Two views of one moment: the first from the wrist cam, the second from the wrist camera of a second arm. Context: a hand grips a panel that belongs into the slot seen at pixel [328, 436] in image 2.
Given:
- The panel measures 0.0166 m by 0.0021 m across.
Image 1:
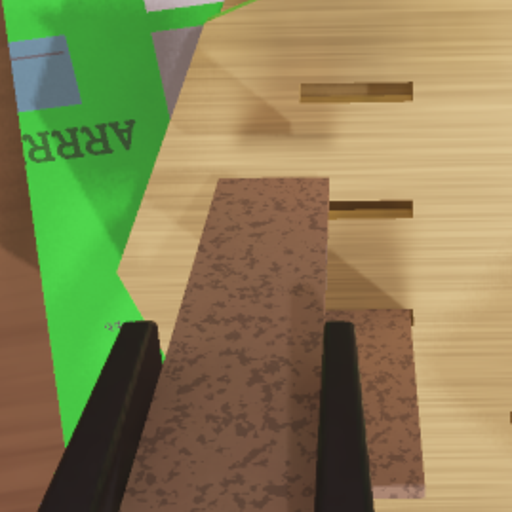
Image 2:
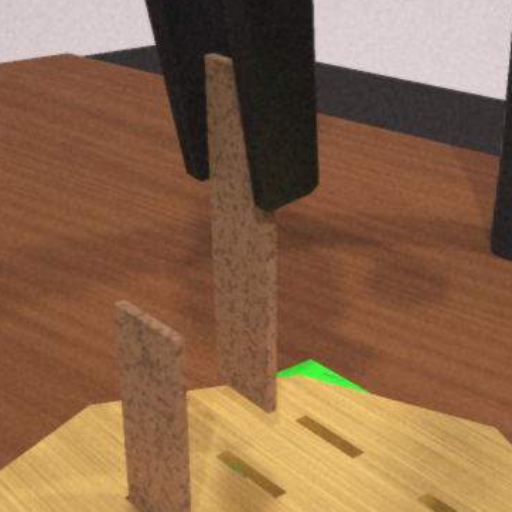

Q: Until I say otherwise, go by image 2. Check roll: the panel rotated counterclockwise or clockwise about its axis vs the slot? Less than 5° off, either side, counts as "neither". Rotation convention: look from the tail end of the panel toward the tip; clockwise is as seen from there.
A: neither

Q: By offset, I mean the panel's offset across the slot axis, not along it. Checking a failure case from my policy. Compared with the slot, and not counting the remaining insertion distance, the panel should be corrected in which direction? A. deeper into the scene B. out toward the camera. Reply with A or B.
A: B

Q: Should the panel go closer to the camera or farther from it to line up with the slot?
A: Closer

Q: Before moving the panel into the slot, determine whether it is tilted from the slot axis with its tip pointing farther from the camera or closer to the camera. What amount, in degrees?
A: farther, 2.2°
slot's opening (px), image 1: (355, 92)
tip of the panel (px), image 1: (274, 183)
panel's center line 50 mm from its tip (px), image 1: (235, 417)
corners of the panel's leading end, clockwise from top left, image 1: (218, 177), (329, 176), (329, 189), (219, 190)
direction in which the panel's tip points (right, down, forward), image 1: [-0.02, -0.32, 0.95]
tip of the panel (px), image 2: (246, 394)
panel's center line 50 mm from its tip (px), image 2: (241, 153)
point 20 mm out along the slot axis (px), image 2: (332, 350)
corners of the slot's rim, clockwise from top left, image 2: (294, 420), (306, 415), (364, 452), (353, 458)
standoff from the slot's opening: 8 mm
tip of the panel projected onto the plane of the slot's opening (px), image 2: (246, 429)
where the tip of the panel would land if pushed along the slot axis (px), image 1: (279, 161)

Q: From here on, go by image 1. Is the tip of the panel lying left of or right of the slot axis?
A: left

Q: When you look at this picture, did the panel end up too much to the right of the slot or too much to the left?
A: left
